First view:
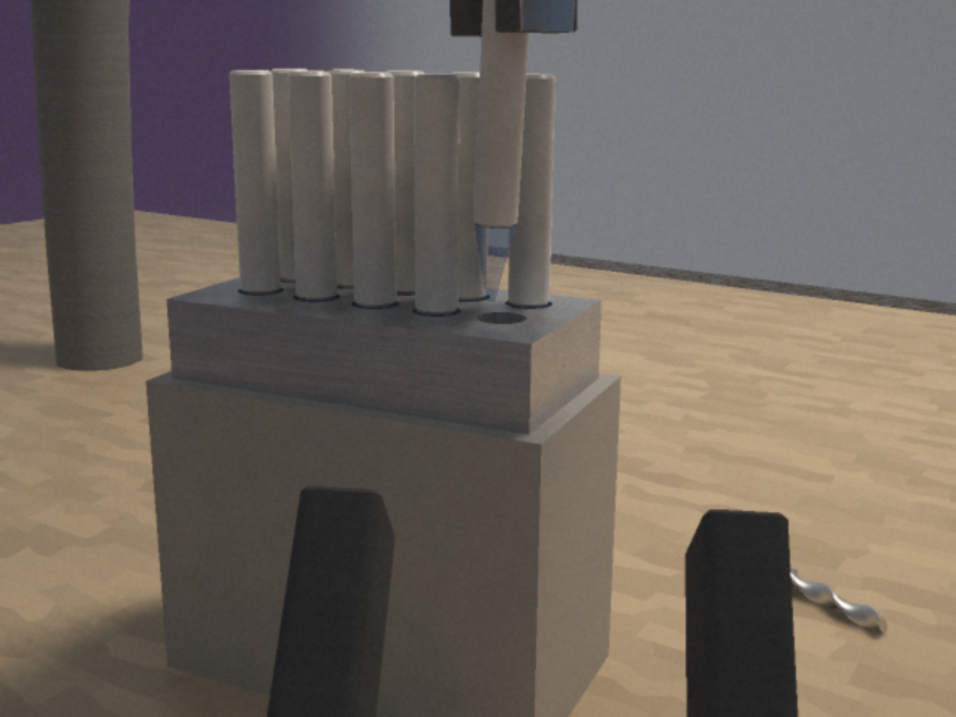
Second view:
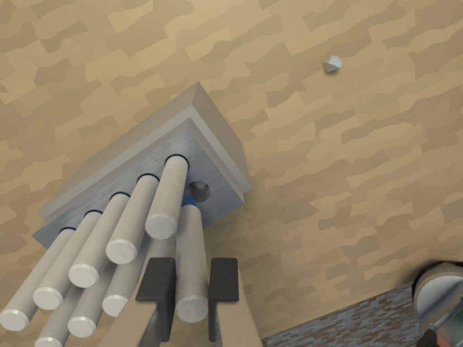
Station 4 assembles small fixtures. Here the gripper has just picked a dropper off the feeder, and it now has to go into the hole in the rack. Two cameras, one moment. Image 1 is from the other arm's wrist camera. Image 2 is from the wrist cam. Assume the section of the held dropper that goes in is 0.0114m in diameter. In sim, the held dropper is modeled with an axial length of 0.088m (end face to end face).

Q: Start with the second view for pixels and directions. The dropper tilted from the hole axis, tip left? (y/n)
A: yes

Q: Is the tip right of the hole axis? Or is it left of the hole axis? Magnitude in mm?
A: left, 5.7 mm

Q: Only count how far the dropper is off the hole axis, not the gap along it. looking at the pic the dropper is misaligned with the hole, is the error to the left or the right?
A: to the left
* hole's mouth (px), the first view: [501, 318]
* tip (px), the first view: [490, 300]
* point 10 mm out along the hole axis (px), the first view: [502, 282]
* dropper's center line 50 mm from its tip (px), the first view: [500, 121]
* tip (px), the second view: [187, 195]
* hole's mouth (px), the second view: [198, 191]
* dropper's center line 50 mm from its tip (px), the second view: [190, 246]
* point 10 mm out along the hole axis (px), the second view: [197, 199]
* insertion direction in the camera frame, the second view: [-0.05, -0.39, 0.92]
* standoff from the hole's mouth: 3.9 mm
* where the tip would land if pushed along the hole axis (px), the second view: [188, 192]
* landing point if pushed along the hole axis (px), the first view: [490, 313]
